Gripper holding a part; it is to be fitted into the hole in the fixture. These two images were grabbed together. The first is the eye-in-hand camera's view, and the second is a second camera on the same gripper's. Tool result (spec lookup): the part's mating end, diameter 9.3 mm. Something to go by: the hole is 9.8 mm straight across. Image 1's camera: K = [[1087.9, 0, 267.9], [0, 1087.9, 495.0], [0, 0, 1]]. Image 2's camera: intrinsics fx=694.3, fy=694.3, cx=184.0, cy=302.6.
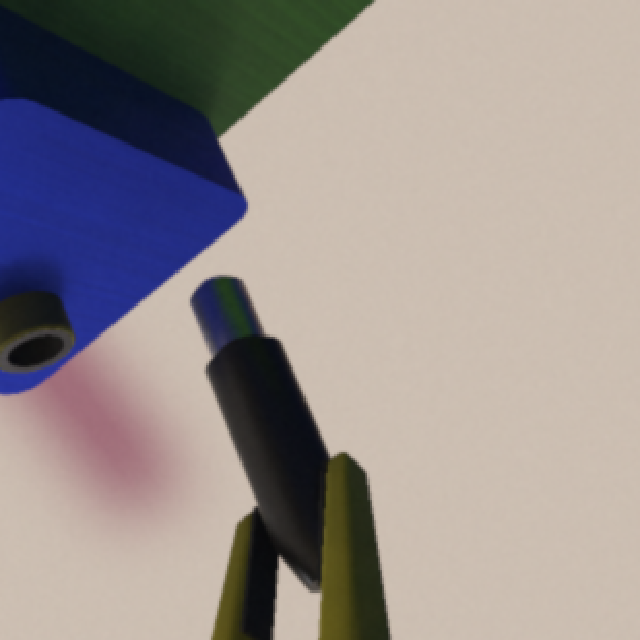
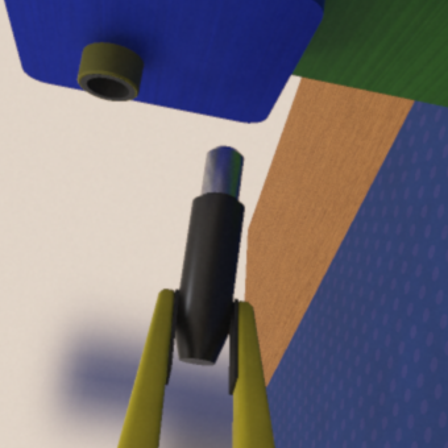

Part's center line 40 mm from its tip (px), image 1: (304, 506)
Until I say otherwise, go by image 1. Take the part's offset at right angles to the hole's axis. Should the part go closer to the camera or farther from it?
Farther
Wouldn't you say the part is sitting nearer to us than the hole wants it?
Yes
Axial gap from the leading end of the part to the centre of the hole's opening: 5 mm
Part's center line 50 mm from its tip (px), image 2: (198, 353)
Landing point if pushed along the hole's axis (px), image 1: (202, 259)
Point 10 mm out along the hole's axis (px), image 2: (100, 129)
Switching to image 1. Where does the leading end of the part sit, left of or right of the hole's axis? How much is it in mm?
Right, 31 mm
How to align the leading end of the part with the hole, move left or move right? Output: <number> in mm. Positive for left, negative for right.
31
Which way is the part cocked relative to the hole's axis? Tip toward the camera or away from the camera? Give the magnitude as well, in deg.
Away, 4 deg
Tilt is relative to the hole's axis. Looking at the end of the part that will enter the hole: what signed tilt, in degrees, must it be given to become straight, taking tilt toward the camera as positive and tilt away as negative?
4°
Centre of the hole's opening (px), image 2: (107, 87)
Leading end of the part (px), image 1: (214, 287)
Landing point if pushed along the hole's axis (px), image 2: (229, 131)
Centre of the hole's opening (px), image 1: (36, 351)
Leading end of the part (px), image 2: (226, 151)
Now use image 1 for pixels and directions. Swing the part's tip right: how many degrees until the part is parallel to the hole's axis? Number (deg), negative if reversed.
-2
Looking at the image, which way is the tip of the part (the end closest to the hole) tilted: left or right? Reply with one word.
right
